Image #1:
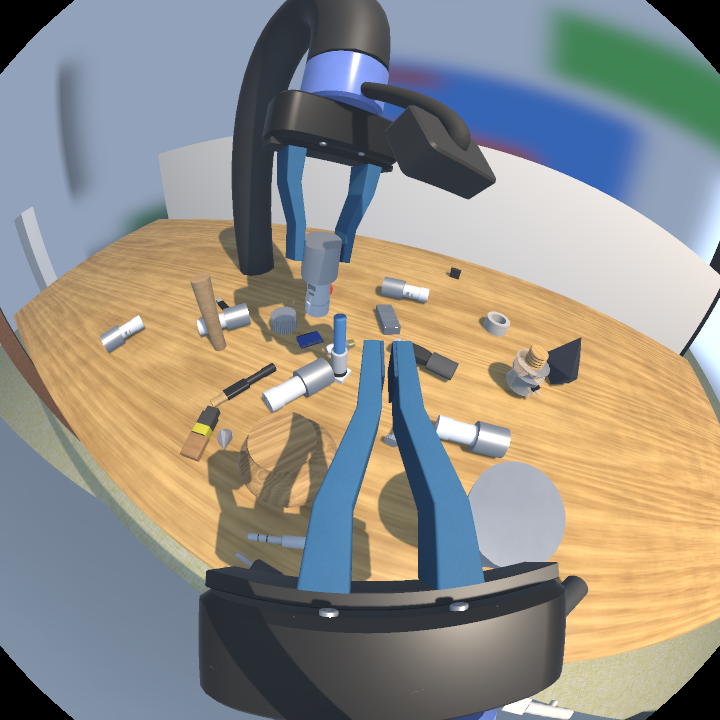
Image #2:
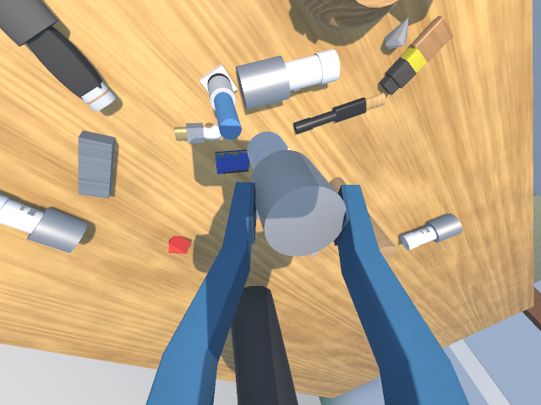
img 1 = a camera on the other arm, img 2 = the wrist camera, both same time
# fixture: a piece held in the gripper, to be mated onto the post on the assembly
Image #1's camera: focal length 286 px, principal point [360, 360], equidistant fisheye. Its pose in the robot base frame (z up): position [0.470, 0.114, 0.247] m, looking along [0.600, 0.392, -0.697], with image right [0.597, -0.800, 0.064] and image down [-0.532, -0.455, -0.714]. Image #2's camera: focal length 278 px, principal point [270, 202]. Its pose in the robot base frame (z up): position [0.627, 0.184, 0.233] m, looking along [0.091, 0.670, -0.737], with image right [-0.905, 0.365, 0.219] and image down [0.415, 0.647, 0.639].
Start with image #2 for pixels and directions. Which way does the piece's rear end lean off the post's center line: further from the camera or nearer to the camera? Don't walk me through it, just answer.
Nearer
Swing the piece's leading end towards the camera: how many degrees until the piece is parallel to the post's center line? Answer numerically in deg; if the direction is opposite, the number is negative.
9
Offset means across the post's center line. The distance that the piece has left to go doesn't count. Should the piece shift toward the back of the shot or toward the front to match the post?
Toward the front
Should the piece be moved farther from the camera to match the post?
No
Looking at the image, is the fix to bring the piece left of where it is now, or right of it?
The fix is to bring it left.
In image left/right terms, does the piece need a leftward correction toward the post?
Yes
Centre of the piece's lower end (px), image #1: [317, 309]
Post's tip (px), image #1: [340, 317]
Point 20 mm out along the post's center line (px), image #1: [340, 299]
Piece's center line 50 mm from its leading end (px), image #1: [320, 265]
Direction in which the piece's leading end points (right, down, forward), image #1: [-0.15, 0.61, 0.77]
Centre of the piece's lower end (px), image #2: [266, 150]
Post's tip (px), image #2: [230, 129]
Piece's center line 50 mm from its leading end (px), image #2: [288, 191]
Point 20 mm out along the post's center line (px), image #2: [234, 146]
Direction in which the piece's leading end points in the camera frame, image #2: [-0.21, -0.52, 0.83]
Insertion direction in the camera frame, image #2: [-0.22, -0.64, 0.74]
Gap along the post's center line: 8 mm
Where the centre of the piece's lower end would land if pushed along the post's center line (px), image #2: [263, 143]
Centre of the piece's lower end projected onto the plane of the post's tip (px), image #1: [317, 316]
